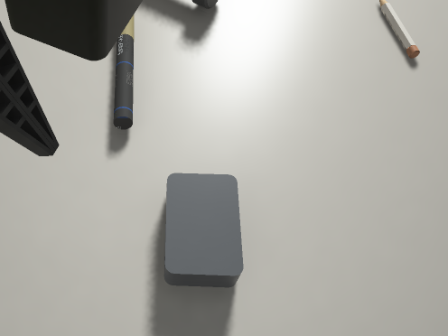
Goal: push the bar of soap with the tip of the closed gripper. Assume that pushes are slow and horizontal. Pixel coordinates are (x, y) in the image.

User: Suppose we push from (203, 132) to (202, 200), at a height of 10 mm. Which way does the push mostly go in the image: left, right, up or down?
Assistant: down

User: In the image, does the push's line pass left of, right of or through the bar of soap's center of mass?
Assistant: Through it

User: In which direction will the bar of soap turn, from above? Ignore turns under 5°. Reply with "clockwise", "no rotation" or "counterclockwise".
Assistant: no rotation
